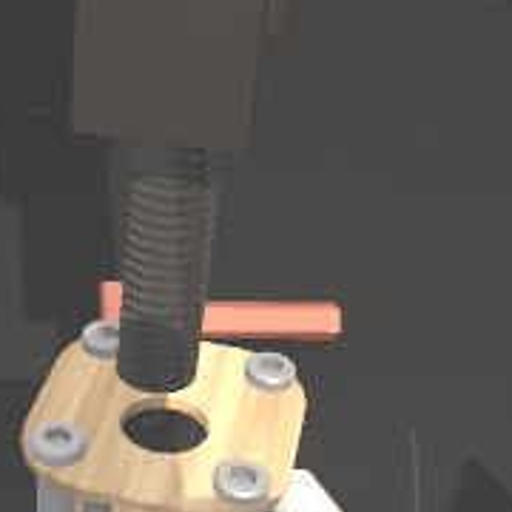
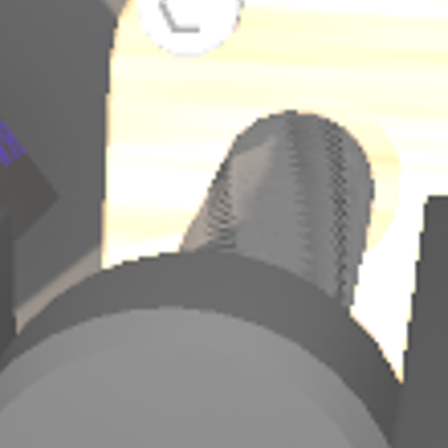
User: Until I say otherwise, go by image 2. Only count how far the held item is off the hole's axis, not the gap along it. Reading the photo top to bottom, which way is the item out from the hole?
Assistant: Toward the top

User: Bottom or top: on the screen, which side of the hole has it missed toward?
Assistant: top

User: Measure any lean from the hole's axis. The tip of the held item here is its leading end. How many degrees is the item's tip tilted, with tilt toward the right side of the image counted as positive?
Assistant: -5.1°

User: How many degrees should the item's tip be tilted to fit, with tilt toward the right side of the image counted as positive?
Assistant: 5.1°
